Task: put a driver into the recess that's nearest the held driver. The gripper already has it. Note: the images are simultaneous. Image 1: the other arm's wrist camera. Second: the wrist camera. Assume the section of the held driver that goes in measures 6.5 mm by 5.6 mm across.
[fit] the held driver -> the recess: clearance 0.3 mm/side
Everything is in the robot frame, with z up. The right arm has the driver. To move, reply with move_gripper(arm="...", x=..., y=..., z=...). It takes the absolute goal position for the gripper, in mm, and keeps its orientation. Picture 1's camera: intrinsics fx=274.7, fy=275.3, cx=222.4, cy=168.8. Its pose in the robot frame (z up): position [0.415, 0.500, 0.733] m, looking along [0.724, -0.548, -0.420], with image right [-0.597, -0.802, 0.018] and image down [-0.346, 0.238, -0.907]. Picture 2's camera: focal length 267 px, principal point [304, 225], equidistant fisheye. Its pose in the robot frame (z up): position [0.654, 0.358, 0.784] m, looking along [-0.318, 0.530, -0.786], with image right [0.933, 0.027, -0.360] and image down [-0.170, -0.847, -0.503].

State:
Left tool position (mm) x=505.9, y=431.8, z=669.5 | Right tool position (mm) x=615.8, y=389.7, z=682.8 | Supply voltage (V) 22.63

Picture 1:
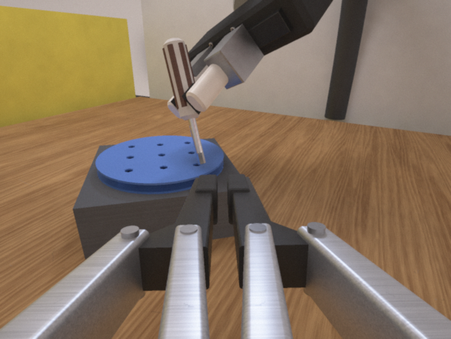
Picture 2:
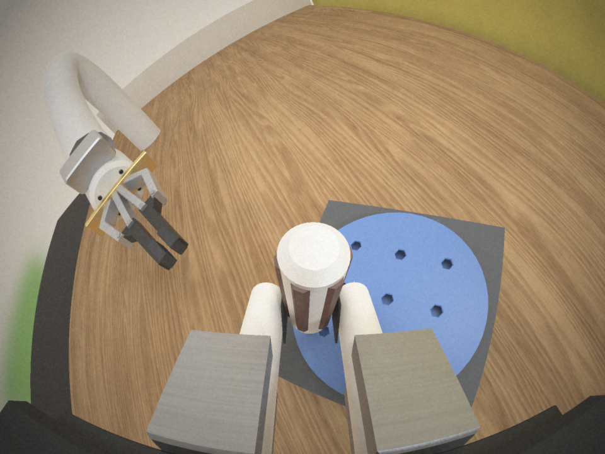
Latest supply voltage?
22.63 V
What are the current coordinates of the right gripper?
x=615.8, y=389.7, z=682.8
